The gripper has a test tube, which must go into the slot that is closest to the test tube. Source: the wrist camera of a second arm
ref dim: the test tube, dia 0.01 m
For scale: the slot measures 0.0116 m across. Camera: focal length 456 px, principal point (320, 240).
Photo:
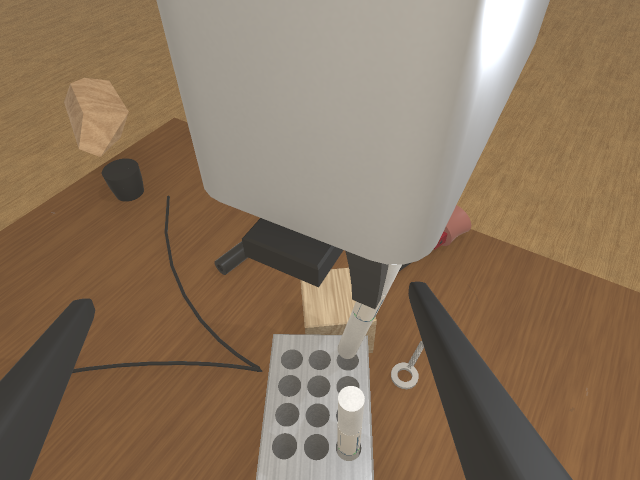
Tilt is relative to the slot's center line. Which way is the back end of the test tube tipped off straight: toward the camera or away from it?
The back end is tipped toward the camera.
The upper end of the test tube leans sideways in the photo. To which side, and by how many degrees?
Right, 8.8°
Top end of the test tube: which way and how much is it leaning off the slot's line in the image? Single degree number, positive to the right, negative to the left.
8.8°
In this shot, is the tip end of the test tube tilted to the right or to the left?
It's tilted to the left.
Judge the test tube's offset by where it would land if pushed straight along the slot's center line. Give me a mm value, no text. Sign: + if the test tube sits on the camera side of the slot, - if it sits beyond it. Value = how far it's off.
-1
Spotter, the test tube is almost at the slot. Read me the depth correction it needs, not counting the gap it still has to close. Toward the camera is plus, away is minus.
+1 mm
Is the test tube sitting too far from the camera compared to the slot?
Yes
